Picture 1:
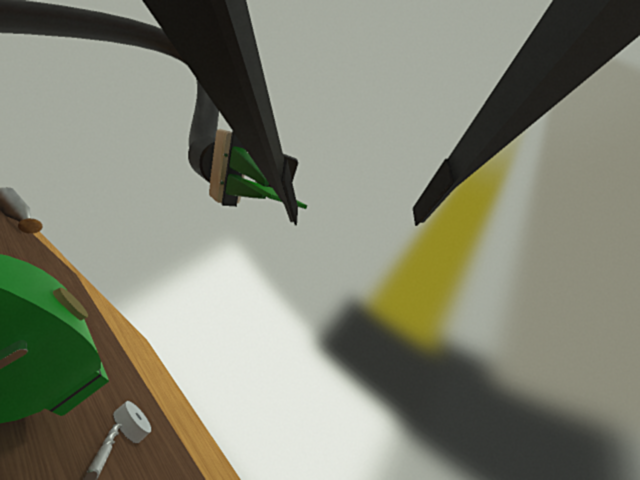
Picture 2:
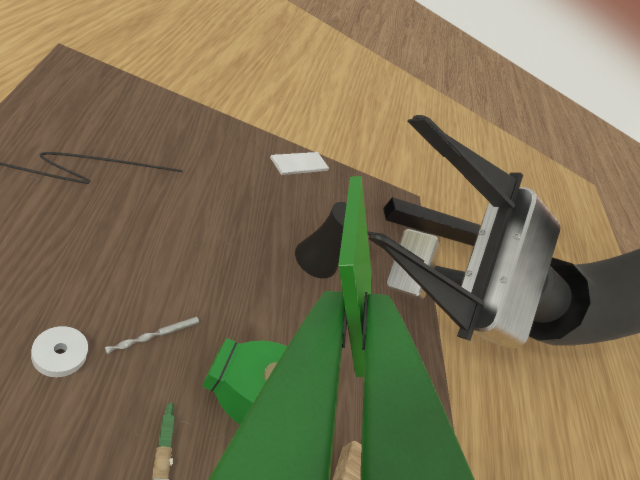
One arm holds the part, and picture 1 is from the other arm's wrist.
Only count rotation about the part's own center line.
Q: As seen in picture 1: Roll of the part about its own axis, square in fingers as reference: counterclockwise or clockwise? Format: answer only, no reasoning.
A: Clockwise
